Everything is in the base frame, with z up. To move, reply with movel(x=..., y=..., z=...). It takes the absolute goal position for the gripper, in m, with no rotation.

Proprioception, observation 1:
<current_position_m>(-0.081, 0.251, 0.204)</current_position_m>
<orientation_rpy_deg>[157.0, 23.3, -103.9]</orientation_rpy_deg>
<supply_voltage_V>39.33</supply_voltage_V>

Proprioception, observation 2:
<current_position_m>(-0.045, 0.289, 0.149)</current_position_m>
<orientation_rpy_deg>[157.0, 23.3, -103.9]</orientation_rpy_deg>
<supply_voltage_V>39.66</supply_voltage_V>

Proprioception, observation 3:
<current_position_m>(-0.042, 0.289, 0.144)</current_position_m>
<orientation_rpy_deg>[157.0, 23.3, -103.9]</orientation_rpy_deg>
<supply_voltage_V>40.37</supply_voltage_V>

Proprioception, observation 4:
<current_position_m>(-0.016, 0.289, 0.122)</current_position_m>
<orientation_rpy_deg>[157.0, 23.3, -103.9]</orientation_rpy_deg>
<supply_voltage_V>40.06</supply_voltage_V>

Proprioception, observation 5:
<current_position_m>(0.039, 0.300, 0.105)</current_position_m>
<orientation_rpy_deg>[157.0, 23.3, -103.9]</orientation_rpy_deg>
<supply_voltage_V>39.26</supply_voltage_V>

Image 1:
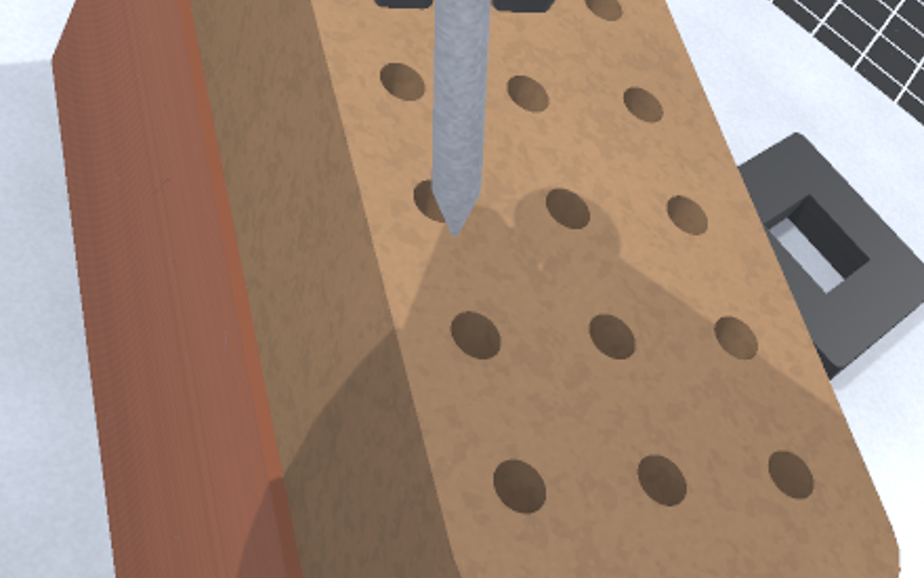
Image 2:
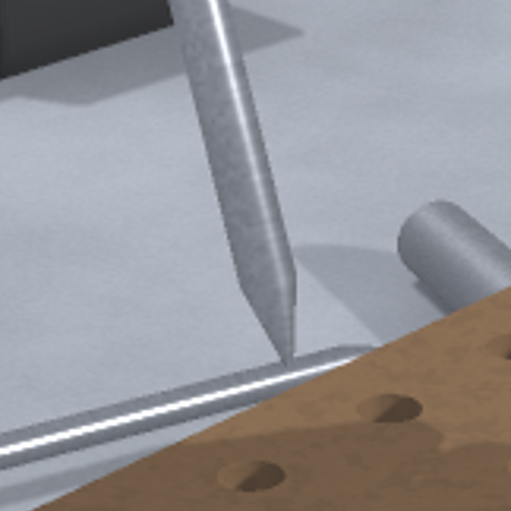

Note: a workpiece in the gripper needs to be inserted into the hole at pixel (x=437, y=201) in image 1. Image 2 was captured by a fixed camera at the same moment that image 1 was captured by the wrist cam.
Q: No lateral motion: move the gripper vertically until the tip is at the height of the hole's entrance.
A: movel(x=0.039, y=0.300, z=0.100)
